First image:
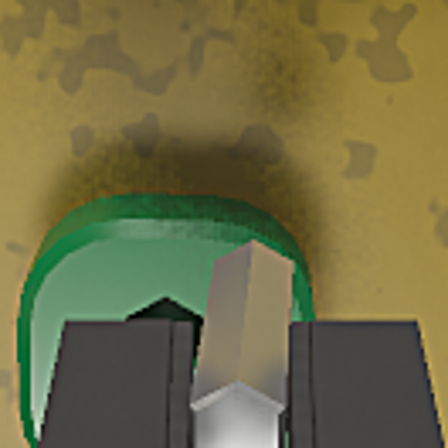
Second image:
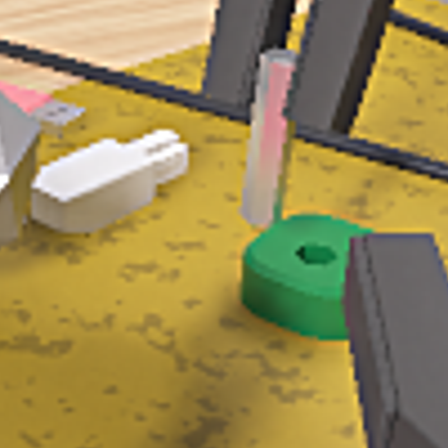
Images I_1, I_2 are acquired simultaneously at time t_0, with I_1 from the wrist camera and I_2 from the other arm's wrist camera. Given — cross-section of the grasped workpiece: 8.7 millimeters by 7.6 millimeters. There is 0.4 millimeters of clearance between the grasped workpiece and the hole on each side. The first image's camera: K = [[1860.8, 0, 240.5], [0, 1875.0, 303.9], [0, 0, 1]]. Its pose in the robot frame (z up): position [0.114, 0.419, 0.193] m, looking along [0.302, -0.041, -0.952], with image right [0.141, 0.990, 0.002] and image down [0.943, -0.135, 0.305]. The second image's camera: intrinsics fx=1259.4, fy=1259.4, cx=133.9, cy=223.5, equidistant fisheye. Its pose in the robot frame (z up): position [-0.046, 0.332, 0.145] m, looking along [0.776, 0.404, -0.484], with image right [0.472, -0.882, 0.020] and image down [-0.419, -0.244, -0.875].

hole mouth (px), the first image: (165, 340)
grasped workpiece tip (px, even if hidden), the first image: (253, 281)
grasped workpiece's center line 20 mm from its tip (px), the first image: (245, 358)
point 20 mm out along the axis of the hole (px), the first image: (157, 411)
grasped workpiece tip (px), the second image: (260, 218)
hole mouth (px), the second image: (315, 254)
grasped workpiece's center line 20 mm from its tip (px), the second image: (272, 130)
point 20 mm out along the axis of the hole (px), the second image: (324, 170)
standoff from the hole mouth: 9.6 mm
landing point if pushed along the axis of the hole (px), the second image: (257, 259)
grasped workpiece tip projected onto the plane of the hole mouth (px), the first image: (253, 253)
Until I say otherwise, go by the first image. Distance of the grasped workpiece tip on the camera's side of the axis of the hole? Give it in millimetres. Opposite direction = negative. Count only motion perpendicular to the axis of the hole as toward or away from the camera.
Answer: 9.7
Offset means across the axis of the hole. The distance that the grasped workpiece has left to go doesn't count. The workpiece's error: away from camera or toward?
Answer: Toward the camera.
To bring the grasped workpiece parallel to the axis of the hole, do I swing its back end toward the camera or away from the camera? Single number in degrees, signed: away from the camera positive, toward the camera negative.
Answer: -2.3
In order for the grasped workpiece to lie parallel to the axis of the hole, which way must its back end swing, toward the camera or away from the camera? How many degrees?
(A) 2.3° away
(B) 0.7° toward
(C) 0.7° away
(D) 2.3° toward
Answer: D
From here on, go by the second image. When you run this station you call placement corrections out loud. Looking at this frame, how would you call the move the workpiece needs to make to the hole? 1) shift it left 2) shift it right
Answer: 2
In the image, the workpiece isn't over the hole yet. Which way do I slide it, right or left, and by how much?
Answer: Right, 12.2 mm
